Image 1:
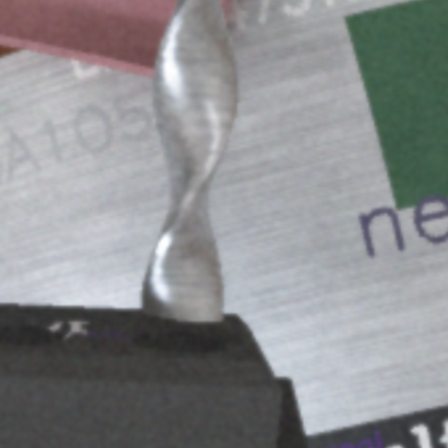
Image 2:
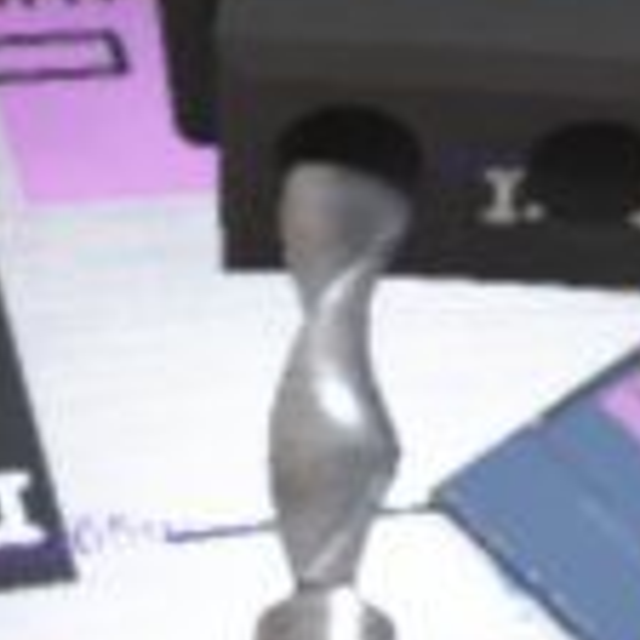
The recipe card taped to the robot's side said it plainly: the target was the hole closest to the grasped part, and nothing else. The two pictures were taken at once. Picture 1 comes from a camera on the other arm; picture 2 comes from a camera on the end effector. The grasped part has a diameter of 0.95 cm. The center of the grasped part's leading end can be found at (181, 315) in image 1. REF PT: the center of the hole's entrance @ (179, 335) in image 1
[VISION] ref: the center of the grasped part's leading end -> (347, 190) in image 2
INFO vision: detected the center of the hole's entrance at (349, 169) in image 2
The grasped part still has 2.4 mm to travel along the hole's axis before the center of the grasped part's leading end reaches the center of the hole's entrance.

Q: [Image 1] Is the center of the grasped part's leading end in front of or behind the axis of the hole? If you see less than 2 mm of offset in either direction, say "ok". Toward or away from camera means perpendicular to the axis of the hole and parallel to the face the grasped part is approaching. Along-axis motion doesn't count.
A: ok
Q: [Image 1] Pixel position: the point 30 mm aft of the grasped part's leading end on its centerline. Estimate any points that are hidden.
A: (197, 49)
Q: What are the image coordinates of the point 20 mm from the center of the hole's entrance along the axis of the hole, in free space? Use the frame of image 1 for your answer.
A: (191, 161)
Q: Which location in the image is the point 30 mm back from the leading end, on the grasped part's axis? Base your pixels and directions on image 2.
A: (332, 493)
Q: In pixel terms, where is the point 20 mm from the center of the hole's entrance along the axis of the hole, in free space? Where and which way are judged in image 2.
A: (339, 357)
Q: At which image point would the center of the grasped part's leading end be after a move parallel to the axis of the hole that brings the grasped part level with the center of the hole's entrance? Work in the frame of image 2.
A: (349, 169)
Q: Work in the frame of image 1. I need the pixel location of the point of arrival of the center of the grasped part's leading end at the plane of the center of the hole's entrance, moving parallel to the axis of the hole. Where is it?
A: (179, 335)
